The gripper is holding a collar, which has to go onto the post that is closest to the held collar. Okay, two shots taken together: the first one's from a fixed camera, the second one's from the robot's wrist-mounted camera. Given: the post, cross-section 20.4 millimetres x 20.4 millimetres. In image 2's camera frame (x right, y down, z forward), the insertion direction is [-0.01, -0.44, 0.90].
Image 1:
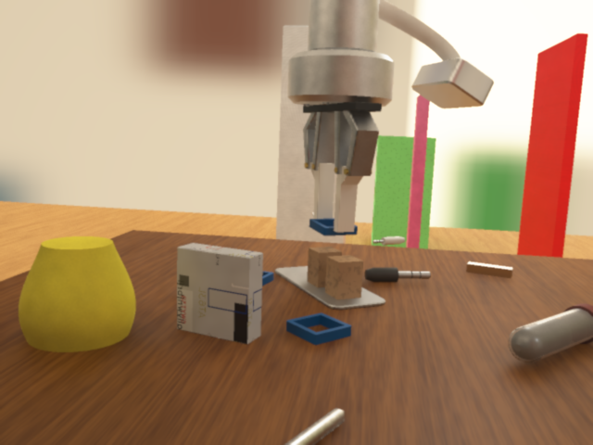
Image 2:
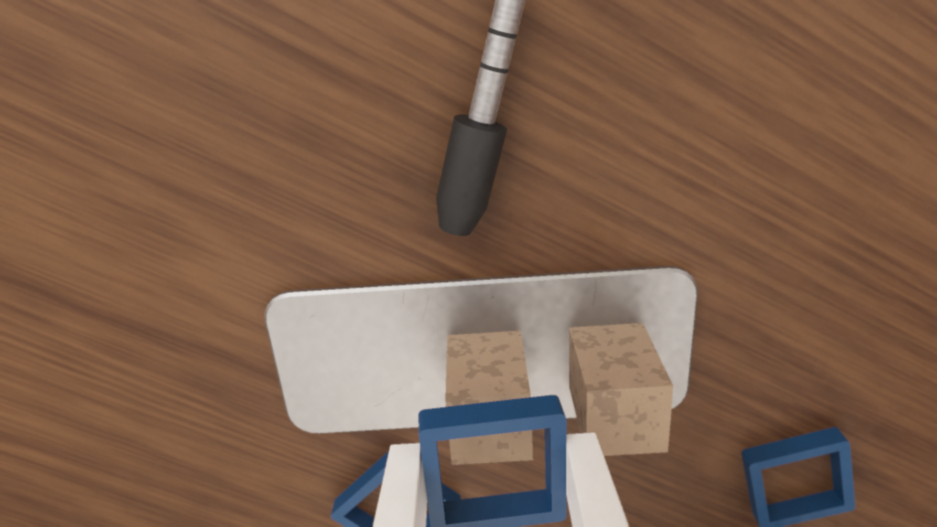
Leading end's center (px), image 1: (332, 230)
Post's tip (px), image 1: (325, 249)
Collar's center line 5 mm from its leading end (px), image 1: (333, 224)
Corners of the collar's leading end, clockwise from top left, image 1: (308, 226), (340, 225), (357, 234), (324, 236)
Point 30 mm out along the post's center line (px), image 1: (326, 213)
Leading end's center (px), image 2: (492, 455)
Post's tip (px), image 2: (490, 430)
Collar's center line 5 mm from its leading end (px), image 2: (495, 472)
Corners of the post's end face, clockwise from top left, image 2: (445, 399), (530, 394), (532, 460), (451, 464)
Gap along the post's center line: 1.54 cm
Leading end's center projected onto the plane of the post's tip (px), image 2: (489, 410)
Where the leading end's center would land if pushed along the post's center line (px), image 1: (331, 249)
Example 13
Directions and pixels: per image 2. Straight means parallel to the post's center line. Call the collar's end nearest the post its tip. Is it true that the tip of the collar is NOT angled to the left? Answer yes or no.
no
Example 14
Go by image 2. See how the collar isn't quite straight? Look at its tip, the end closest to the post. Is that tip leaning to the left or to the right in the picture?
Left
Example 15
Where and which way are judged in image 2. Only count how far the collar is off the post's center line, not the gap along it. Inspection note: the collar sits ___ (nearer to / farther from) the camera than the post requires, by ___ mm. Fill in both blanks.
Nearer to, 6.1 mm
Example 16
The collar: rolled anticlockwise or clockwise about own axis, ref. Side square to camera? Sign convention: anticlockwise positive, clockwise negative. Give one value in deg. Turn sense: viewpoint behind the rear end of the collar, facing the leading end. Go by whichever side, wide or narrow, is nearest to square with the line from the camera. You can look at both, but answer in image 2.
-5
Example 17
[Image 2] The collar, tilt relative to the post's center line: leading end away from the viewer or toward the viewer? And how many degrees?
0°
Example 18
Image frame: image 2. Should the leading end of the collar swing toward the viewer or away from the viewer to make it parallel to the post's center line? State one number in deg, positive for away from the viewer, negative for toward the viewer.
0
